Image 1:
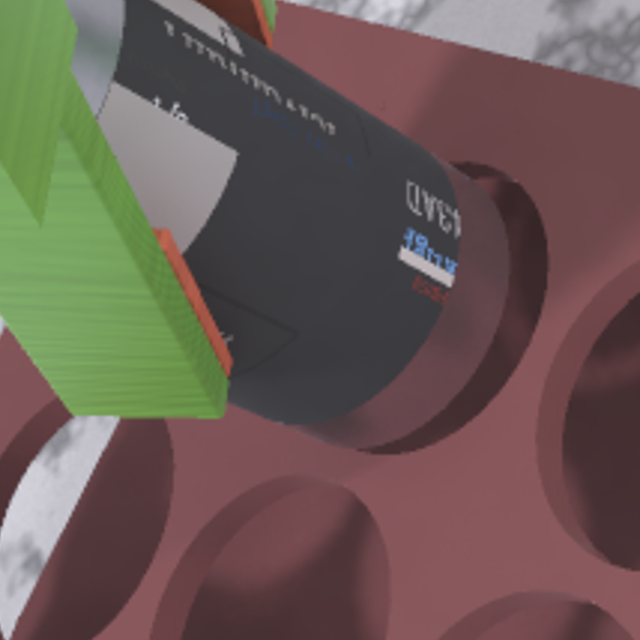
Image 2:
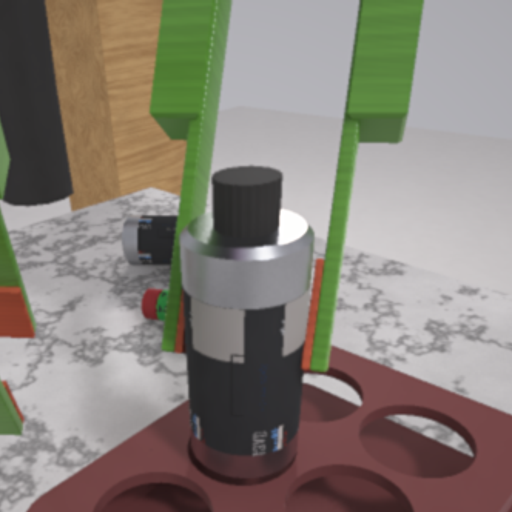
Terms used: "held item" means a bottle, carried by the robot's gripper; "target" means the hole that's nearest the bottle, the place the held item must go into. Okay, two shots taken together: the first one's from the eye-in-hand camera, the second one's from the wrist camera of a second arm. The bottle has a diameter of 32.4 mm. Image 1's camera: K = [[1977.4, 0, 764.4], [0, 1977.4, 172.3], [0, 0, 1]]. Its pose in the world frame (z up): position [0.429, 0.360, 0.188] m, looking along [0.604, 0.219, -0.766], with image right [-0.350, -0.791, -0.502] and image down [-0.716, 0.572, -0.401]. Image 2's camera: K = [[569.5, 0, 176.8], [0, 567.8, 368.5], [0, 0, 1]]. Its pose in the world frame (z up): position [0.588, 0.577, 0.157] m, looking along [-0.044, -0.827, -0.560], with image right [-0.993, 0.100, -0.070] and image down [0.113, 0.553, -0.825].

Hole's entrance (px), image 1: (421, 304)
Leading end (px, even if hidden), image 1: (399, 309)
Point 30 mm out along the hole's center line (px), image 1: (226, 197)
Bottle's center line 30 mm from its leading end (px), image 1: (202, 205)
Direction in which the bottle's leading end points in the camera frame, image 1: [0.50, 0.39, 0.78]
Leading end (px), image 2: (243, 445)
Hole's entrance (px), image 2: (241, 446)
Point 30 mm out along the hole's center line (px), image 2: (240, 367)
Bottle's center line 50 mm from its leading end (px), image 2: (245, 300)
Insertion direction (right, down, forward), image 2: [0.07, 0.83, 0.56]
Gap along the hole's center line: 1.8 mm
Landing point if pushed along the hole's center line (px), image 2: (243, 449)
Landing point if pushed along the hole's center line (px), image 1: (410, 315)

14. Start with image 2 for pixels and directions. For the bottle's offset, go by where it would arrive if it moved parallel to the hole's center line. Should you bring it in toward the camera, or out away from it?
Out away from it

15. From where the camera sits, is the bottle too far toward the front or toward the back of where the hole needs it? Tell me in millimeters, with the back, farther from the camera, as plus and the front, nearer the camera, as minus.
-1.6 mm

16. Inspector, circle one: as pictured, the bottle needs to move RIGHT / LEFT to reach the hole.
Left

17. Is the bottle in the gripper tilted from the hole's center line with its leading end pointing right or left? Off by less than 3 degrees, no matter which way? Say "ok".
ok
